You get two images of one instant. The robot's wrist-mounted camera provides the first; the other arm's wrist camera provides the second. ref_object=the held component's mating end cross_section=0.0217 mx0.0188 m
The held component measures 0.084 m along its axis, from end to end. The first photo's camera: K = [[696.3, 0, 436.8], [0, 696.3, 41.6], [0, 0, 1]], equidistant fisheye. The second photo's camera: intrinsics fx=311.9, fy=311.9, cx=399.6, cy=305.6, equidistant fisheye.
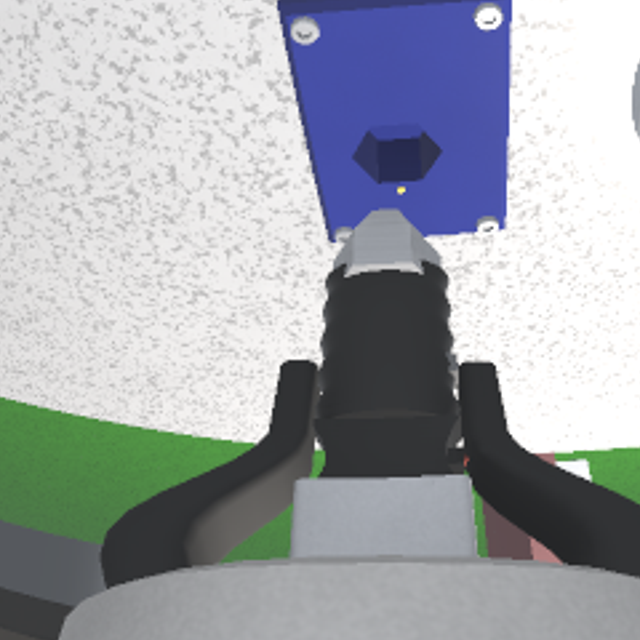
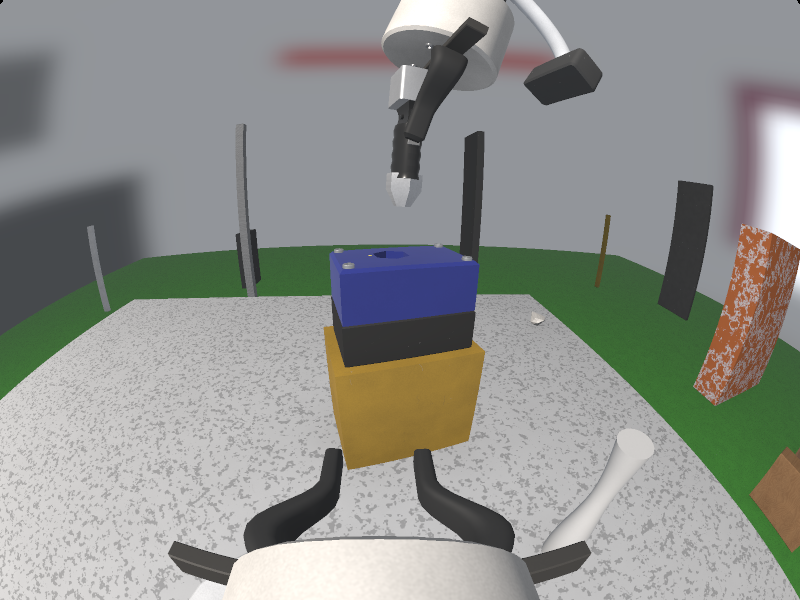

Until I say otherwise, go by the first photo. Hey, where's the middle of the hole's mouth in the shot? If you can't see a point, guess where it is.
[397, 154]
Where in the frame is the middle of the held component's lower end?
[387, 223]
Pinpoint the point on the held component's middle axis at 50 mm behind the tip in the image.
[387, 435]
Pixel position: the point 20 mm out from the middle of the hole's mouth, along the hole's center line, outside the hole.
[399, 214]
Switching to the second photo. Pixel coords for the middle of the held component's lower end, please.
[402, 206]
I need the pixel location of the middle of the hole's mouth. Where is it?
[391, 254]
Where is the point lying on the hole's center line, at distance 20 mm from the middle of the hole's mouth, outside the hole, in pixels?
[391, 221]
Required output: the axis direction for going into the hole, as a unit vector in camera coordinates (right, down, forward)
[-0.01, 0.93, 0.37]
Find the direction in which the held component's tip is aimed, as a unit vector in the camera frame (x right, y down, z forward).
[-0.08, 0.94, 0.34]
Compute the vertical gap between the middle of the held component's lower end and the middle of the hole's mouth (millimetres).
28.7 mm
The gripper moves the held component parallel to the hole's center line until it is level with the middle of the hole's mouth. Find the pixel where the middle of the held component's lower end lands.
[401, 253]
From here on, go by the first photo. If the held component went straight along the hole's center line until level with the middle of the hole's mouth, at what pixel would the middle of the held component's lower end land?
[385, 133]
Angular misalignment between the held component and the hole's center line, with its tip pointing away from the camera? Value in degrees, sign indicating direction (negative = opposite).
3.9
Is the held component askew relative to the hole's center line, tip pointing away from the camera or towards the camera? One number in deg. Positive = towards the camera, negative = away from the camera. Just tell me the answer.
-3.9
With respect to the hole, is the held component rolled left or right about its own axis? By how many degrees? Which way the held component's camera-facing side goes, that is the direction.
Right, 0.3°
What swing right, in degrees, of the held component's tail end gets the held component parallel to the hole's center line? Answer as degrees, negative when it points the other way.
1.3
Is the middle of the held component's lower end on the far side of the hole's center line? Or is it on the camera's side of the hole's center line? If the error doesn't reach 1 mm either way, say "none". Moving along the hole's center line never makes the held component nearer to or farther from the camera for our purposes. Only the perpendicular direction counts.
Camera's side
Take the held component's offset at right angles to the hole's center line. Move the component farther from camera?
Yes
